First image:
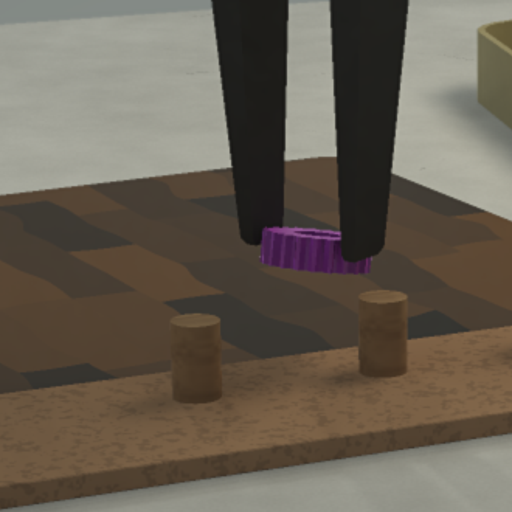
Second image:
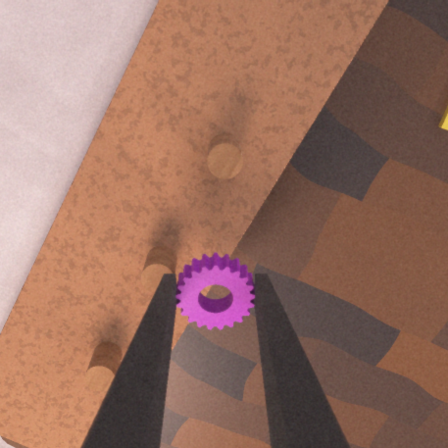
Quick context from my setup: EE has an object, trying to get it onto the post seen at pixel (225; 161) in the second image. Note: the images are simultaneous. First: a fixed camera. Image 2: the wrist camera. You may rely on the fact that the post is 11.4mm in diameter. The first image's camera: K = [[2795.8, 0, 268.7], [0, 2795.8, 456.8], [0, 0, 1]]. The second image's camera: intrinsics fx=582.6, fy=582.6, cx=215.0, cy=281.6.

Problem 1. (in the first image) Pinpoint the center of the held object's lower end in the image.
(314, 266)

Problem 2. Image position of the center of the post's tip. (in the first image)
(195, 320)

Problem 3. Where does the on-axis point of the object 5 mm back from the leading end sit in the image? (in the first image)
(316, 245)

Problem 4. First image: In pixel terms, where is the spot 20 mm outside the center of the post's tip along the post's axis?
(193, 234)

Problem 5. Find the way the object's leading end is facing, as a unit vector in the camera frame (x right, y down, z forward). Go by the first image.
[-0.09, 0.98, 0.17]

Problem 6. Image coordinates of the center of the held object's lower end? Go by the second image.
(215, 285)

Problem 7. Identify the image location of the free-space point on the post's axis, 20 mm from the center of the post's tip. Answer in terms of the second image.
(226, 176)

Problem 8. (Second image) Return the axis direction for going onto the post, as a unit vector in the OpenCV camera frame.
[0.00, -0.41, 0.91]

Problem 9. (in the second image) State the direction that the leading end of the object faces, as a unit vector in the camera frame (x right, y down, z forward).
[-0.01, -0.57, 0.82]

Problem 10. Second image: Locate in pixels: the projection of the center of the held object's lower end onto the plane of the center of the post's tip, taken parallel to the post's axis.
(215, 280)

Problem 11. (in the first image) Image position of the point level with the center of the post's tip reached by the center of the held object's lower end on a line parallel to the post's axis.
(315, 283)

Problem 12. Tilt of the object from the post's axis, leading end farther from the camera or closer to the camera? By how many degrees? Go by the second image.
Closer, 11°

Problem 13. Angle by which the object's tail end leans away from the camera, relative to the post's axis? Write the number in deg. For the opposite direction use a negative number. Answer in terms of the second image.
11

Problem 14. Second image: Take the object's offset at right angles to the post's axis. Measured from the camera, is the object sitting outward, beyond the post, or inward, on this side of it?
Outward
